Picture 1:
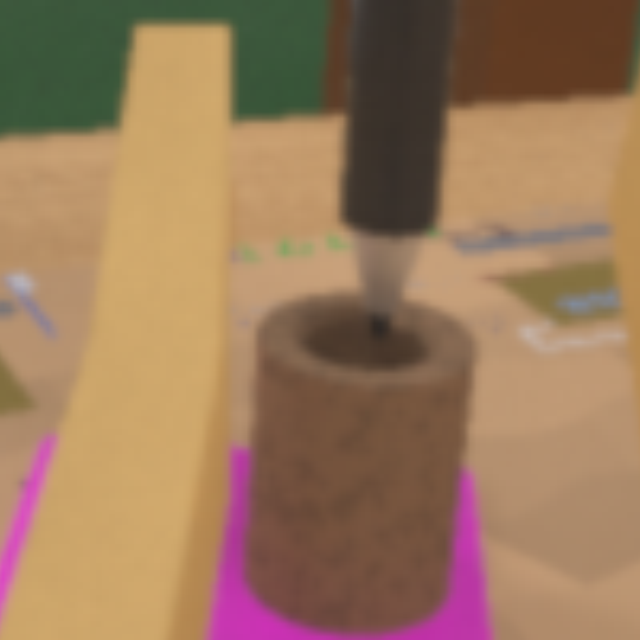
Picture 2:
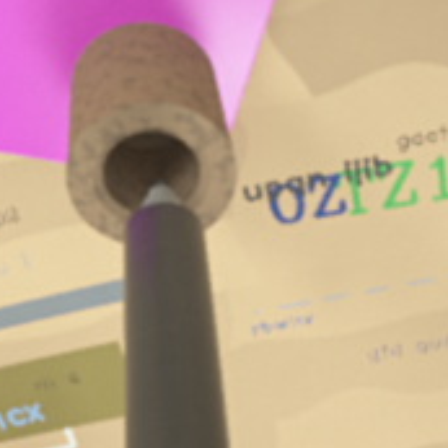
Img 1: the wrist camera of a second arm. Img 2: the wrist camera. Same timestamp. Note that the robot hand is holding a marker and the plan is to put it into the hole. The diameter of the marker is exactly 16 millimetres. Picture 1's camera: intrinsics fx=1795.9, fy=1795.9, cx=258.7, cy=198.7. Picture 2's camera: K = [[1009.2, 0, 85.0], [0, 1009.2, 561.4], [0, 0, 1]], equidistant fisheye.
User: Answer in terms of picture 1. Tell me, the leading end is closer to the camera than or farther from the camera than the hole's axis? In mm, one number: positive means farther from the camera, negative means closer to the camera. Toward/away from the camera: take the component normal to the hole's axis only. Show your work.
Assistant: Picture 1: leading end at (379, 338), hole at (367, 336)
Picture 2: leading end at (160, 182), hole at (151, 178)
Let g be the gap along the axis, d the offset away from picture 1's camera, and s the offset to the right in picture 1
s ≈ 2.0 mm
In picture 1 it looks -0.1 mm out along the axis: 0.91 g + 0.42 d = -0.1
In picture 2 it looks 1.1 mm out along the axis: 0.51 g - 0.81 d + 0.3 s = 1.1
Solving: g = 0.1 mm, d = -0.5 mm
So: -0.5
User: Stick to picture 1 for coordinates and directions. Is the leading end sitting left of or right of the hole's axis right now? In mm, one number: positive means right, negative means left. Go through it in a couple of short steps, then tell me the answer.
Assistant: Leading end at (379, 338), hole at (367, 336)
Gap along the axis ≈ 0.2 mm
Pushed straight in, it lands at (379, 339)
Its miss has a component of 12.2 px right
Scale that way ≈ 6.22 px/mm
Offset = 12.2 / 6.22 = 2.0 mm
So: 2.0
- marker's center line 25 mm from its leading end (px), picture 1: (390, 193)
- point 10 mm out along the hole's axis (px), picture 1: (371, 279)
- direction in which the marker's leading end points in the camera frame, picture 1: [-0.05, 0.93, 0.36]
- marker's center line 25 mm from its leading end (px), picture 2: (164, 249)
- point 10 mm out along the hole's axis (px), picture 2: (153, 202)
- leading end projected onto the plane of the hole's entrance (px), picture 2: (160, 182)
